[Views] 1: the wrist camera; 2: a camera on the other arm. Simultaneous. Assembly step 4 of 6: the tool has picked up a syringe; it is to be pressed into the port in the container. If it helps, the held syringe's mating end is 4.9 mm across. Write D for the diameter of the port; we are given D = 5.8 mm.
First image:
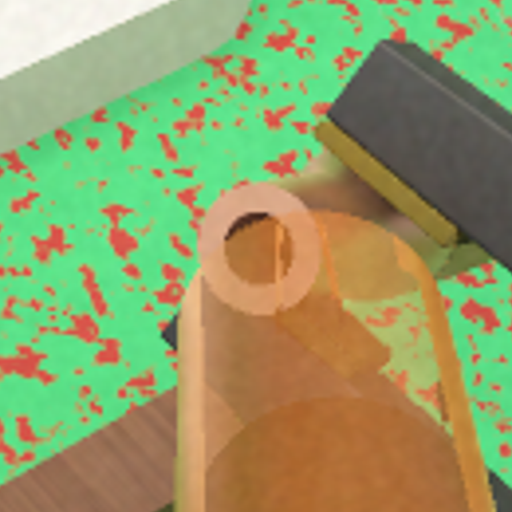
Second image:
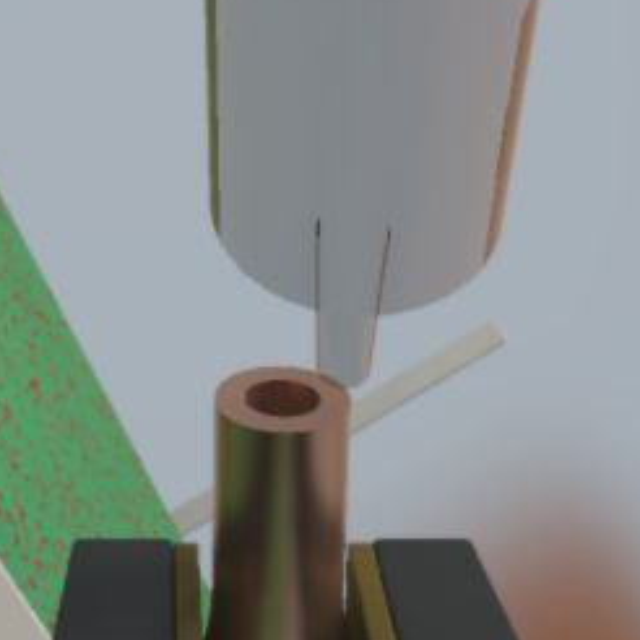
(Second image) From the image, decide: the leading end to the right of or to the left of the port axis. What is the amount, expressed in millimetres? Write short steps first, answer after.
Leading end at [343, 366], port at [282, 398]
Gap along the axis ≈ 4.0 mm
Pushed straight in, it lands at [341, 416]
Its miss has a component of 59.7 px right
Scale that way ≈ 13.57 px/mm
Offset = 59.7 / 13.57 = 4.4 mm
Final answer: right, 4.4 mm
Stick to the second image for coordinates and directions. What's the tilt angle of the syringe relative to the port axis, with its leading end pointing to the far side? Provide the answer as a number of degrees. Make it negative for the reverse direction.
+27
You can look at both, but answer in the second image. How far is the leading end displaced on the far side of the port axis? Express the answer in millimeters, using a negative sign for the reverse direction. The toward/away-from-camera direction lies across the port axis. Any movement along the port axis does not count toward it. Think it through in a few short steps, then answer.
The second image: leading end at [343, 366], port at [282, 398]
The first image: leading end at [300, 234], port at [258, 248]
Let g be the gap along the axis, d the offset away from the second image's camera, and s the offset to the right in the second image
s ≈ 4.4 mm
In the second image it looks 2.4 mm out along the axis: 0.88 g + 0.47 d - 0.01 s = 2.4
In the first image it looks -0.2 mm across the axis (down is positive): -0.87 d - 0.5 s = -0.2
Solving: g = 4.0 mm, d = -2.3 mm
Final answer: -2.3
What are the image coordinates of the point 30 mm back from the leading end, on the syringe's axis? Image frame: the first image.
[322, 417]
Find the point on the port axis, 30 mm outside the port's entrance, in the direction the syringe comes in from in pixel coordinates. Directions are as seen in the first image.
[116, 287]
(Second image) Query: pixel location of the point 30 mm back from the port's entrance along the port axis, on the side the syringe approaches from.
[292, 10]
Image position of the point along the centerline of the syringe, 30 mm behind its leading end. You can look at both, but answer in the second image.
[364, 68]
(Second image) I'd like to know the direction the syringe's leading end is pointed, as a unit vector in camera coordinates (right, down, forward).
[0.04, 0.71, 0.70]
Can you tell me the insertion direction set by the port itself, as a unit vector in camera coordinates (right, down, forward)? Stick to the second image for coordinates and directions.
[0.00, 0.95, 0.30]
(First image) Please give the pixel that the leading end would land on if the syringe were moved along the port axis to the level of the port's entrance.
[315, 230]
